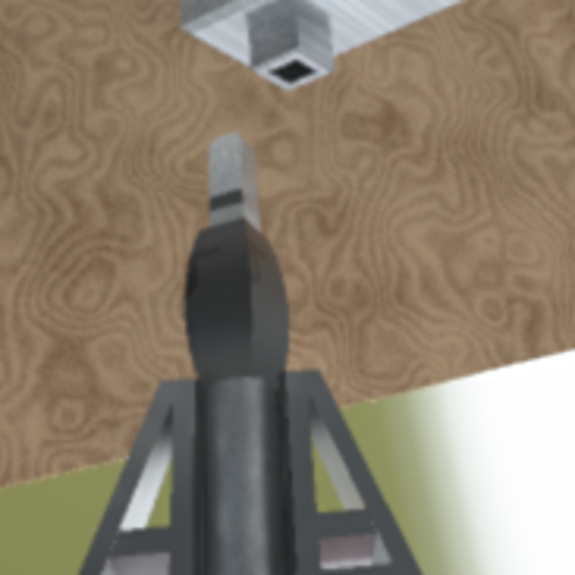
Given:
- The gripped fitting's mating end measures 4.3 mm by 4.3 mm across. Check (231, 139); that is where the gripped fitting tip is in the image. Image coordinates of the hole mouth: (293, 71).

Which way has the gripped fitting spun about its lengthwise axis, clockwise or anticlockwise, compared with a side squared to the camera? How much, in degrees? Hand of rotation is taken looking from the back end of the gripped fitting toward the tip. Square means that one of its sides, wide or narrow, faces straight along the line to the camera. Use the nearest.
Unclear from this view: probably between 7° anticlockwise and 49° anticlockwise. I'd look again from closer, or from another side.
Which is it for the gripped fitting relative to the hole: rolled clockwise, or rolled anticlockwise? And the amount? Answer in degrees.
Hard to tell from this view: somewhere between 34° clockwise and 9° anticlockwise. A closer look or another angle would help.
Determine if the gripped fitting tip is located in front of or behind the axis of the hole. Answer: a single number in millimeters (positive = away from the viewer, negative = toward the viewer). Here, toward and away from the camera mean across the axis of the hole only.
-0.5
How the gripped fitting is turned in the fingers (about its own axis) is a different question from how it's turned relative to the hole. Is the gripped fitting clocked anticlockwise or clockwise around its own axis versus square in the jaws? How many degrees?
Can't tell exactly from this view: somewhere between 5° anticlockwise and 47° anticlockwise. A closer look or another angle would help.
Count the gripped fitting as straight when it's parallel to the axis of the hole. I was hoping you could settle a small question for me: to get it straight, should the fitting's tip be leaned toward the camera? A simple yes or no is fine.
Yes
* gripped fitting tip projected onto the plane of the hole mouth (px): (229, 74)
